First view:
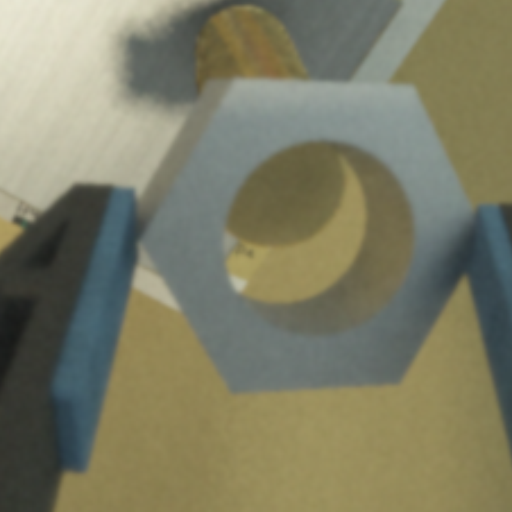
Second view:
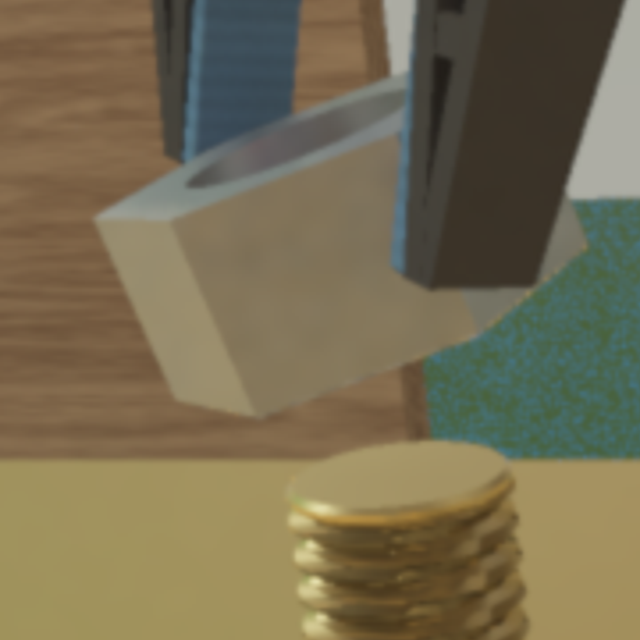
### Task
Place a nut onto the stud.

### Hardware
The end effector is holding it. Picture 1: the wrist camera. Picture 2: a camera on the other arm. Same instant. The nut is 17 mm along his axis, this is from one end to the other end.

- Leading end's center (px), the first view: x=284, y=218
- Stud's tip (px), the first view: x=275, y=183
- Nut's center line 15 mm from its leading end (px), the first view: x=316, y=236
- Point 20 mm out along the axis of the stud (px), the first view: x=290, y=242
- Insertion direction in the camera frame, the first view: [-0.14, -0.41, 0.90]
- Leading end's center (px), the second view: x=382, y=325
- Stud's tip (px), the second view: x=398, y=473
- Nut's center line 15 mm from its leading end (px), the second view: x=312, y=160
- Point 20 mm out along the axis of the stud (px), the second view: x=373, y=243
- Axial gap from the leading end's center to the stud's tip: 13 mm
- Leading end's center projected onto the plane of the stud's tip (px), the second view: x=398, y=473
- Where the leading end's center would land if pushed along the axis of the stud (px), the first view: x=275, y=182

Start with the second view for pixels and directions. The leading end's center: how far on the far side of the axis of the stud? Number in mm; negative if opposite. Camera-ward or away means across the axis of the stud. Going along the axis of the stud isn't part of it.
0

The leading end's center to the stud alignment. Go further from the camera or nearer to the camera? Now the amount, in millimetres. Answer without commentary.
0 mm
